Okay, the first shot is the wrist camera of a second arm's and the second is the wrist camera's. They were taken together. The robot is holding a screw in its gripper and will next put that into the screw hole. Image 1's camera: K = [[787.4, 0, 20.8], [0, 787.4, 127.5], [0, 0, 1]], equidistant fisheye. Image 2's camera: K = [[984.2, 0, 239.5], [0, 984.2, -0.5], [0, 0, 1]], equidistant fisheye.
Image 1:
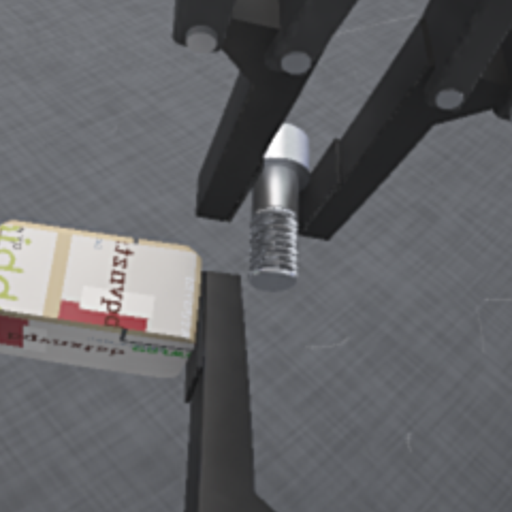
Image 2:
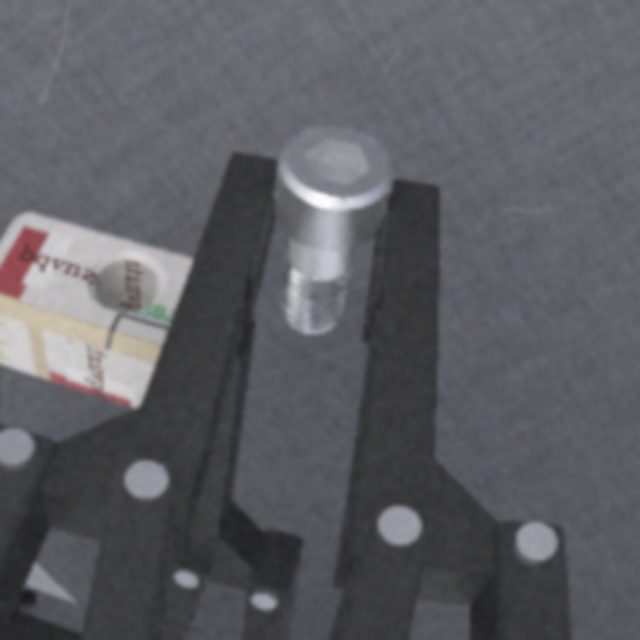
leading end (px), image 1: [272, 281]
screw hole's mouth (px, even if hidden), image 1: [122, 262]
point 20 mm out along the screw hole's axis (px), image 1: [134, 174]
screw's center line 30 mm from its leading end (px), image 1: [274, 155]
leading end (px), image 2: [310, 309]
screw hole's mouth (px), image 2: [126, 280]
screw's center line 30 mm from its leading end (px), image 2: [333, 181]
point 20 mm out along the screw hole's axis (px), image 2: [122, 199]
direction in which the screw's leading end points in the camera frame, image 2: [-0.05, 0.81, 0.59]
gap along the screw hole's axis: 2 mm
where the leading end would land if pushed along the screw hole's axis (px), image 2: [309, 315]
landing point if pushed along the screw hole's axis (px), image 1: [272, 289]
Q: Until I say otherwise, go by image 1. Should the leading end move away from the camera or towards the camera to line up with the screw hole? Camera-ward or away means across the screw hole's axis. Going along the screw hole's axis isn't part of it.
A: towards
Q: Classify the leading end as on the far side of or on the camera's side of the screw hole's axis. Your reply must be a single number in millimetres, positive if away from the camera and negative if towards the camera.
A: 7
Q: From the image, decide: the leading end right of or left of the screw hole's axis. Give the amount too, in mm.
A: right, 29 mm
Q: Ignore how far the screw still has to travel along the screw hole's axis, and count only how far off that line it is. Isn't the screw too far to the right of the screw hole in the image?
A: Yes
